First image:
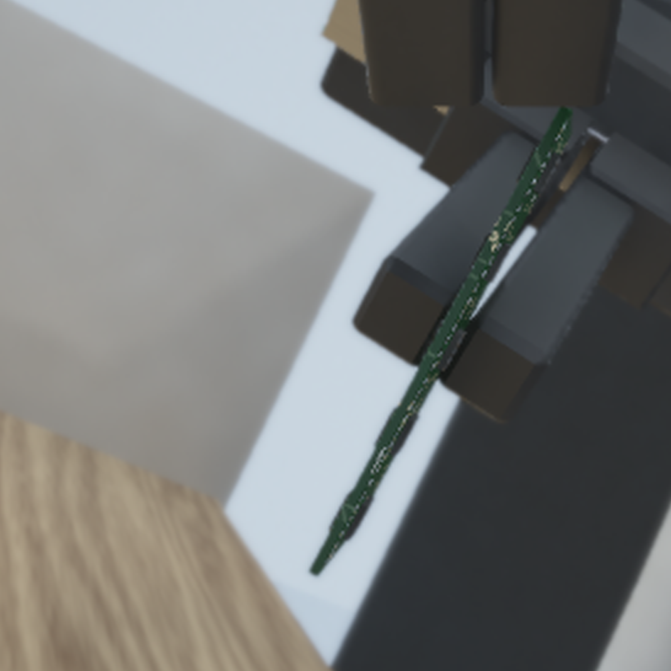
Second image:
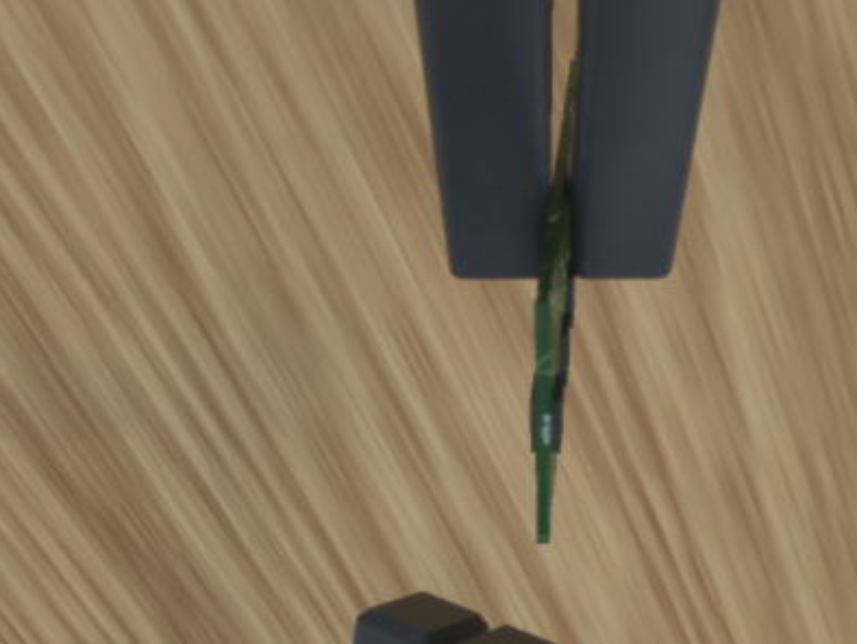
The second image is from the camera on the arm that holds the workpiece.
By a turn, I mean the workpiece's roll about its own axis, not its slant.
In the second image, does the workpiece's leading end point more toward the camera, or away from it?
Away

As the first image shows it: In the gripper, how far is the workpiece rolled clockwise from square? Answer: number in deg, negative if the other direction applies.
-3.8

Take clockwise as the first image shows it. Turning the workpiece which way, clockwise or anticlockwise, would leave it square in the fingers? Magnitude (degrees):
Clockwise, 3.8 degrees
